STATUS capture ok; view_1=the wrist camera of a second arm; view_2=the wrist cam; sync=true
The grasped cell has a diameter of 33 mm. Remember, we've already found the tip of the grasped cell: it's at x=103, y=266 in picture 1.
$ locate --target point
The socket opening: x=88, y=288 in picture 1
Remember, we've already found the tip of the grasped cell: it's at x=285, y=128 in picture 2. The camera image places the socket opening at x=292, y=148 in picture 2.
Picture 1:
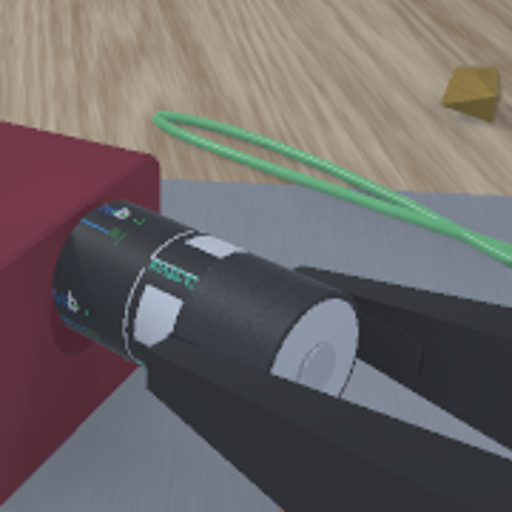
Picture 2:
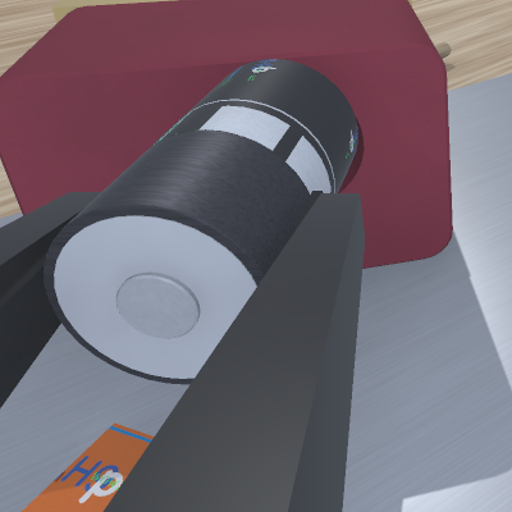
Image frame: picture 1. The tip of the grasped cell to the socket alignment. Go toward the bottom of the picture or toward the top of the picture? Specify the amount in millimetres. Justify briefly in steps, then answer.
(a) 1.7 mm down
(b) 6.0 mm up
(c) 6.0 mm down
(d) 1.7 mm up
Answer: Tip at x=103, y=266, socket at x=88, y=288
Gap along the axis ≈ 4.4 mm
Pushed straight in, it lands at x=87, y=261
Its miss has a component of 25.0 px toward the top of the picture
Scale that way ≈ 4.19 px/mm
Offset = 25.0 / 4.19 = 6.0 mm
So: c

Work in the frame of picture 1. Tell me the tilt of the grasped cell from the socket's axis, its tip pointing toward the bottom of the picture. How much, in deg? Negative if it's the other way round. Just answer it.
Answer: -8

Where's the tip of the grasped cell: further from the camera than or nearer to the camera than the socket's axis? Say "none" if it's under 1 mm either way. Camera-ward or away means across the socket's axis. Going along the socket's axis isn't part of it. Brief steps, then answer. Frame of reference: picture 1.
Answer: Picture 1: tip at x=103, y=266, socket at x=88, y=288
Picture 2: tip at x=285, y=128, socket at x=292, y=148
Let g be the gap along the axis, d the offset away from picture 1's camera, and s the offset downward in picture 1
s ≈ -6.0 mm
In picture 1 it looks 2.0 mm out along the axis: 0.9 g + 0.44 d + 0.01 s = 2.0
In picture 2 it looks -1.4 mm across the axis (right is positive): 0.91 d - 0.42 s = -1.4
Solving: g = 4.4 mm, d = -4.3 mm
So: nearer

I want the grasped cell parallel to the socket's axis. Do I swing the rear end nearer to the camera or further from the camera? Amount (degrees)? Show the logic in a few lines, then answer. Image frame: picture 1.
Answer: If it were straight, the grasped cell would be seen about 64° from end-on
It's seen about 51° from end-on
Its rear end leans 64 - 51 = 13° nearer to the camera, so its tip points further from the camera
So: further, 13°
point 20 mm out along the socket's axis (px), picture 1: x=162, y=309
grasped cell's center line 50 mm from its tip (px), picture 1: x=270, y=347
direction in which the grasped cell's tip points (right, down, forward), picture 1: [-0.68, -0.31, 0.67]
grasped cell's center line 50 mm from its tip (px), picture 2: x=192, y=258
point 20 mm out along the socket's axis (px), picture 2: x=292, y=189
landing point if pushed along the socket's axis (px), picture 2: x=285, y=120
